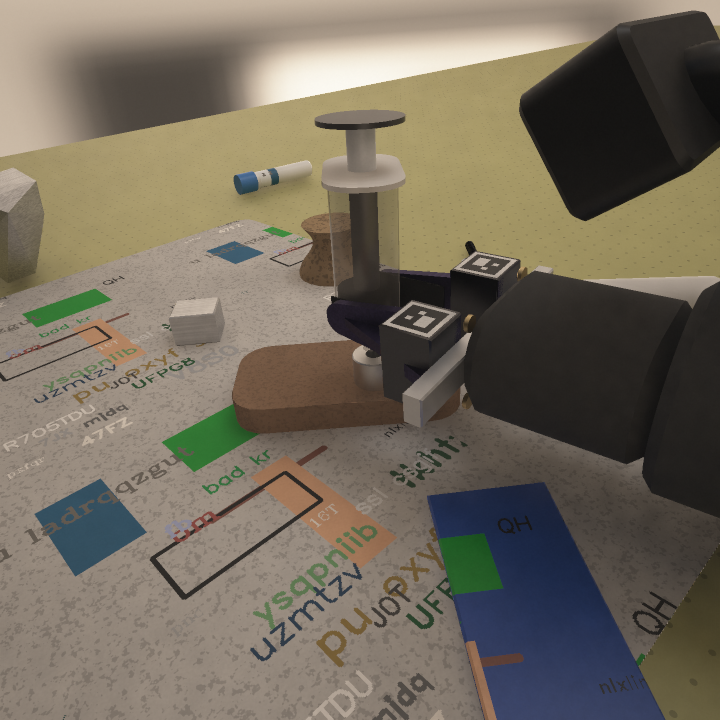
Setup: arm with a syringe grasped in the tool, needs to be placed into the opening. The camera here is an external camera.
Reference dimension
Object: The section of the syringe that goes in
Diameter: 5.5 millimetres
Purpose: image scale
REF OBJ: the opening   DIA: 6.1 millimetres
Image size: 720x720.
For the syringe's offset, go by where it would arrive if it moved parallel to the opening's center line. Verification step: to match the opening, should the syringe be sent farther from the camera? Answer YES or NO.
NO
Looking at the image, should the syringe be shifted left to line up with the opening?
No
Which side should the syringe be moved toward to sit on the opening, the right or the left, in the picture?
right
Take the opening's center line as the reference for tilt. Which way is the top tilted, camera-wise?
Away from the camera.
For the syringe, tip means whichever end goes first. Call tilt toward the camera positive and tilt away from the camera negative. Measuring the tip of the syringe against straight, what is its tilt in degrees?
+1.6°
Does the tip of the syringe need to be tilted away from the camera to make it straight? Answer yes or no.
yes
